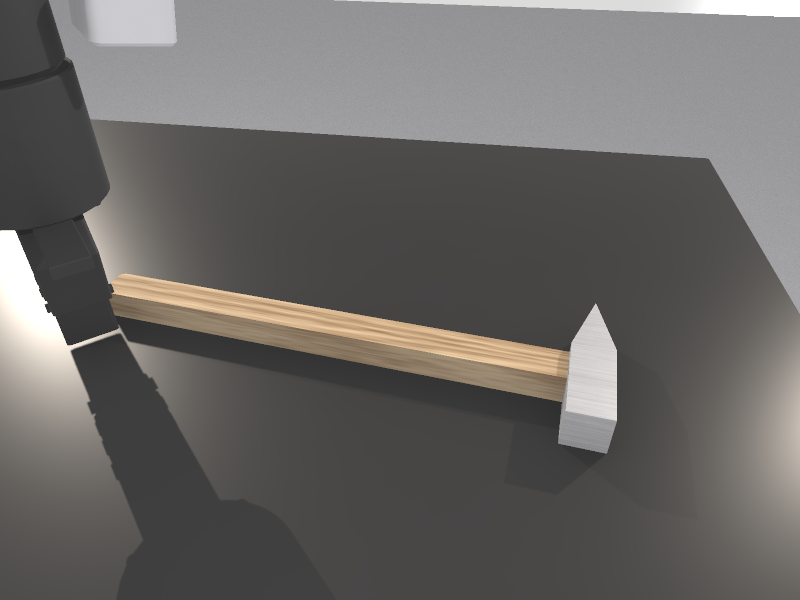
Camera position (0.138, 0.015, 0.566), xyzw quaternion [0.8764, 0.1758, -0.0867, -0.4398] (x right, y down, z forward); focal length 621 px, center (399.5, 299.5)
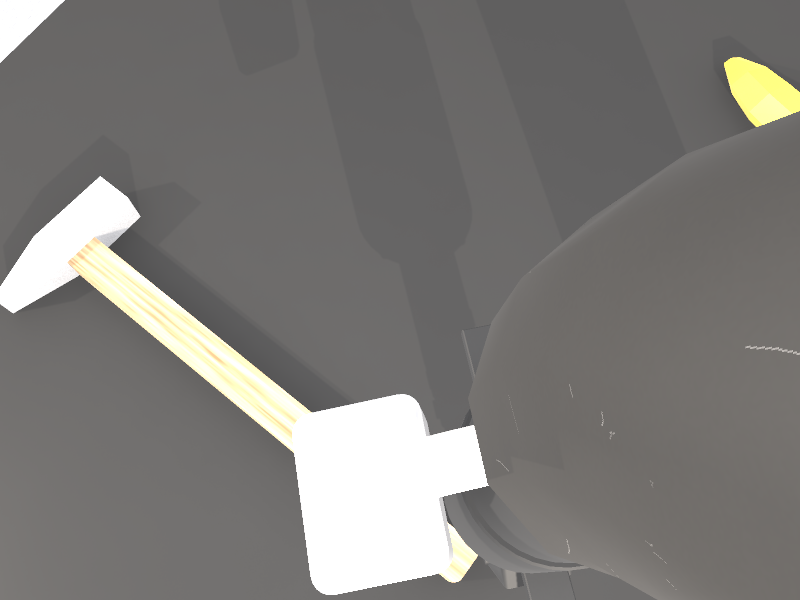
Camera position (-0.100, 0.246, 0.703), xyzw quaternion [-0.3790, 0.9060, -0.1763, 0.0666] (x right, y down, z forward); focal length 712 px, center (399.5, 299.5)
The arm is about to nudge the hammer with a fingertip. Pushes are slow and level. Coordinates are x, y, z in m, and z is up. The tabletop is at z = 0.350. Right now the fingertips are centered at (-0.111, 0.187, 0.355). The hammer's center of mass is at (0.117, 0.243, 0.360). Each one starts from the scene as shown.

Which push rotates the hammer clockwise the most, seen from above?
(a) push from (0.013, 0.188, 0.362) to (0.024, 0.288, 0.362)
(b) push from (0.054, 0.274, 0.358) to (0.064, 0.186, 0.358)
(a)

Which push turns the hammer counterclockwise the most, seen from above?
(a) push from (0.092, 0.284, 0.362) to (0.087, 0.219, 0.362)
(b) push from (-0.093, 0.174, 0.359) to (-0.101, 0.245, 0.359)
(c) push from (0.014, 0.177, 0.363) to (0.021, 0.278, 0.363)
(a)

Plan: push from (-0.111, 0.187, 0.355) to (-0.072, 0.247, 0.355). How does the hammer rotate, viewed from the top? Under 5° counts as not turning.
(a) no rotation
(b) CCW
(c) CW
c

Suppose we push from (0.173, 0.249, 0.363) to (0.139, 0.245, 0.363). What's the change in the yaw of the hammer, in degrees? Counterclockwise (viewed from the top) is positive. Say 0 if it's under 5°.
0

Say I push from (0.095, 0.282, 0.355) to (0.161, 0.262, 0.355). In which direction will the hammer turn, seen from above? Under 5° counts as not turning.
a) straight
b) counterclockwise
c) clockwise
c

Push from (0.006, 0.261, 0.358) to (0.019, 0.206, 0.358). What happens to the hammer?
It slides, and turns counterclockwise by about 25° (seen from above).
